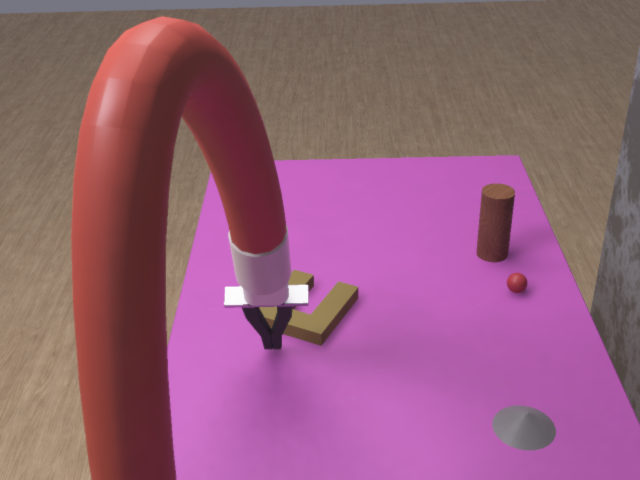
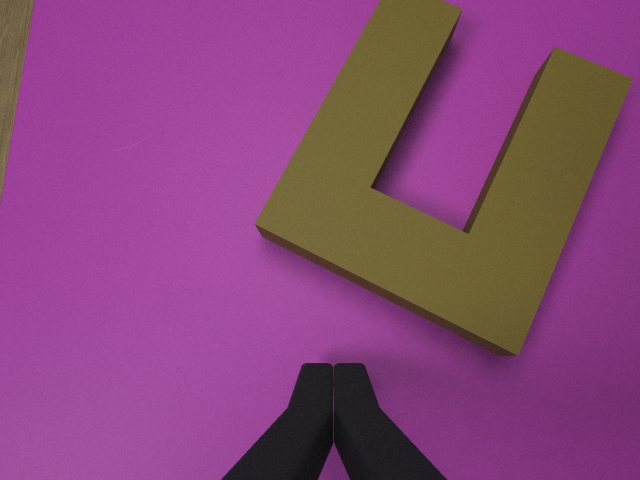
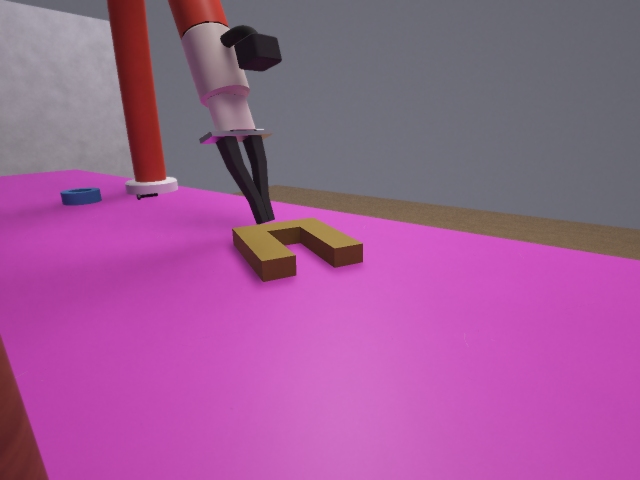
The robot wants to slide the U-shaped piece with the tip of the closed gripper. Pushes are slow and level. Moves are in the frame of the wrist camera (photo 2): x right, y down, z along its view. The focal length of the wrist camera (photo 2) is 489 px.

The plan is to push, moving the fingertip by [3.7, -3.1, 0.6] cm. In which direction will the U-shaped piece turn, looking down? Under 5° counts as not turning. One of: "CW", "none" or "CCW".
CCW
